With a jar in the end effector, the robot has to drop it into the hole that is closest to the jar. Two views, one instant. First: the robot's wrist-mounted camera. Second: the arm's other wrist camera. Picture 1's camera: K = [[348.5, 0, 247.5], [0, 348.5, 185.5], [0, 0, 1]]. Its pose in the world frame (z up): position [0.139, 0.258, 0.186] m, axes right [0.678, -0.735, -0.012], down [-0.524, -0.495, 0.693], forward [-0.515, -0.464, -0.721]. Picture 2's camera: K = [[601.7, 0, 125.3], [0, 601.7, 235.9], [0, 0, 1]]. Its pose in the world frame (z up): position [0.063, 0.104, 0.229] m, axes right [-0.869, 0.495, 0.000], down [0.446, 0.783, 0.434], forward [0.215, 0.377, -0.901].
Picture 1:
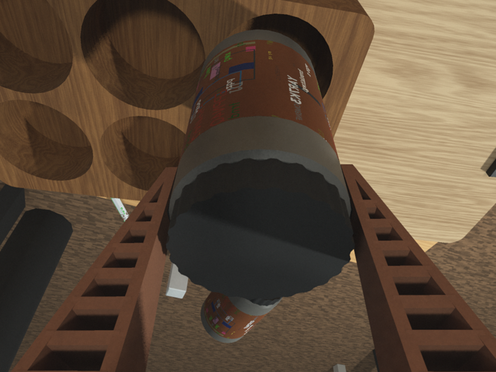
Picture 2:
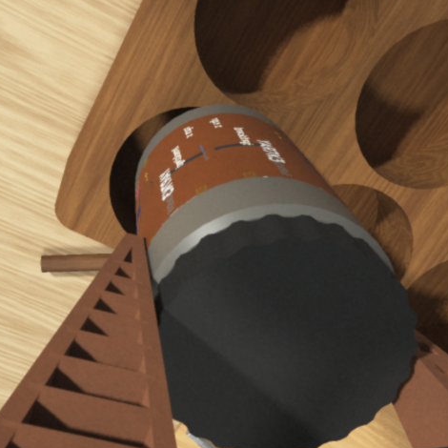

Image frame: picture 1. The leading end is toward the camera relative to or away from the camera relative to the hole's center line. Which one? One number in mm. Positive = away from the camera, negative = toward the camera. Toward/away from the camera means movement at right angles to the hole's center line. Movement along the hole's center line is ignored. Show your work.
Picture 1: leading end at x=257, y=87, hole at x=273, y=76
Picture 2: leading end at x=216, y=183, hole at x=190, y=187
Let g be the gap along the axis, d the offset away from picture 1's camera, and s the offset to the right in picture 1
s ≈ -8.9 mm
In picture 1 it looks 4.8 mm out along the axis: 0.45 g + 0.89 d + 0.05 s = 4.8
In picture 2 it looks 1.3 mm out along the axis: 0.37 g - 0.81 d - 0.46 s = 1.3
Solving: g = 2.5 mm, d = 4.6 mm
Answer: 4.6
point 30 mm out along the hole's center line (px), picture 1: x=275, y=105
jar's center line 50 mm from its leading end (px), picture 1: x=258, y=142
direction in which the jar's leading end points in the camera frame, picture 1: [0.01, -0.69, 0.72]
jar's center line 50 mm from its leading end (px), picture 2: x=237, y=240
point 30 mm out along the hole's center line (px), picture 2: x=198, y=218
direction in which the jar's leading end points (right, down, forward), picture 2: [0.00, -0.43, 0.90]
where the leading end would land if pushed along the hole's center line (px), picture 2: x=215, y=181
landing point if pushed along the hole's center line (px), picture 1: x=257, y=85
